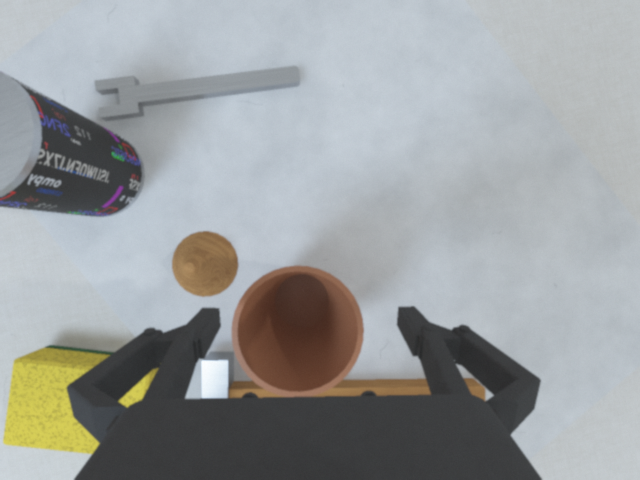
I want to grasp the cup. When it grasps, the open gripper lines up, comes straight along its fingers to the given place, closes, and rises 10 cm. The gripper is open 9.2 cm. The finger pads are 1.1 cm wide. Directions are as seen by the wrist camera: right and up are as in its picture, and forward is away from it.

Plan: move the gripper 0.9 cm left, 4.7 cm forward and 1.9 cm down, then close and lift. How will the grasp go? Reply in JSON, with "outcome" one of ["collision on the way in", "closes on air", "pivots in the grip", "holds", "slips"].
{"outcome": "holds"}
